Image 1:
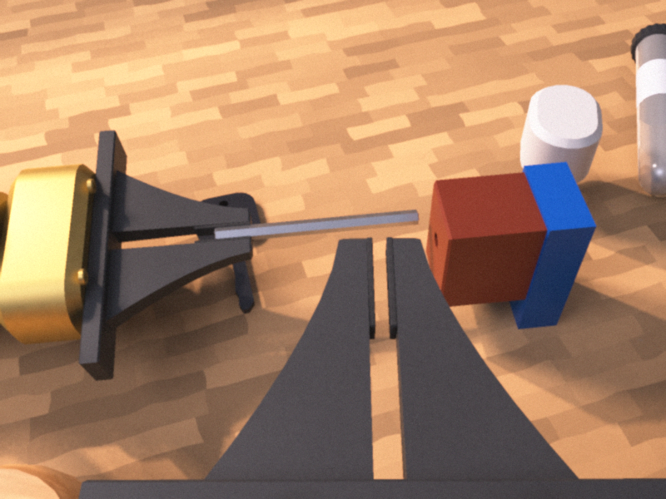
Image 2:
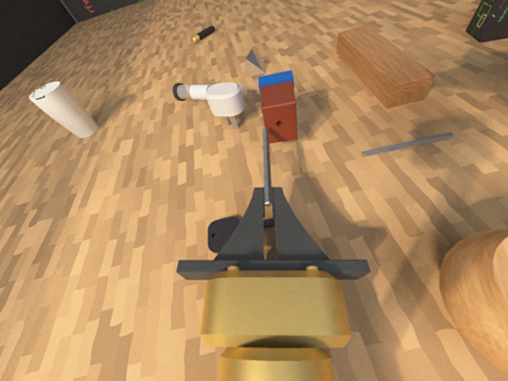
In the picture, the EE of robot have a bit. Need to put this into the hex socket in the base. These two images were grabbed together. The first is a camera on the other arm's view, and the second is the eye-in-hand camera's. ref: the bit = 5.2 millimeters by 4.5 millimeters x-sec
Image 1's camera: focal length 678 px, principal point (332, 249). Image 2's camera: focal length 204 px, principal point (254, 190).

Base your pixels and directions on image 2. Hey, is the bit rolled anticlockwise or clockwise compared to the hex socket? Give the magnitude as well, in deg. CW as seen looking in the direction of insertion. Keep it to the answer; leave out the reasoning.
Clockwise, 10°
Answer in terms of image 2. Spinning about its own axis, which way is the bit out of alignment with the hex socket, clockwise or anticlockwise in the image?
It's out clockwise.
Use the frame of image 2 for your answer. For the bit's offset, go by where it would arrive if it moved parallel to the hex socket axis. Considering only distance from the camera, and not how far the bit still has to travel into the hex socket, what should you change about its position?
Move it closer to the camera
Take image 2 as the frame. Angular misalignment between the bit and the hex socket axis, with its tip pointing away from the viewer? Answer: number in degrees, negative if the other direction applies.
0
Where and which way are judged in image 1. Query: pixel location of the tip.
(417, 216)
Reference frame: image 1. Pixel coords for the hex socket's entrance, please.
(436, 240)
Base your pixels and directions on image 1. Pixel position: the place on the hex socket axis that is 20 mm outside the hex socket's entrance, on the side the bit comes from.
(375, 245)
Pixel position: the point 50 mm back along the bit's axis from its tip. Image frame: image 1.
(270, 230)
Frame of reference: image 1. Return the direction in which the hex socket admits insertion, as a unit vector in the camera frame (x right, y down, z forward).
[0.99, -0.09, 0.04]
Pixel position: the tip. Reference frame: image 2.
(265, 129)
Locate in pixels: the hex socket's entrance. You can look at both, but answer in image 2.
(279, 123)
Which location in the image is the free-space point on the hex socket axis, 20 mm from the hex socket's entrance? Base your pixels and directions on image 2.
(281, 141)
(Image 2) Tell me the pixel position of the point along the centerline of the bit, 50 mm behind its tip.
(267, 180)
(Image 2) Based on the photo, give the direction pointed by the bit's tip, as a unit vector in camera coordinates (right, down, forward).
[0.00, -0.82, 0.57]
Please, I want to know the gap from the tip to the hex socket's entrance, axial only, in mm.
4 mm
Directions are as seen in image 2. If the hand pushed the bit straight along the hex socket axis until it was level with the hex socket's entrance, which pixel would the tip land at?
(265, 126)
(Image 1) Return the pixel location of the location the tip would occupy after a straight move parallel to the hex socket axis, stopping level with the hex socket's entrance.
(429, 215)
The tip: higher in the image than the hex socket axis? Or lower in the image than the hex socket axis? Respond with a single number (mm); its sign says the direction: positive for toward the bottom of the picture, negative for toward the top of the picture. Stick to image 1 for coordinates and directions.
-8
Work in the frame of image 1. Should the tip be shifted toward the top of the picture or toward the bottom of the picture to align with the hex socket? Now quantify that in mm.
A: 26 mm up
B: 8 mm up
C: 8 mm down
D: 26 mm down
C
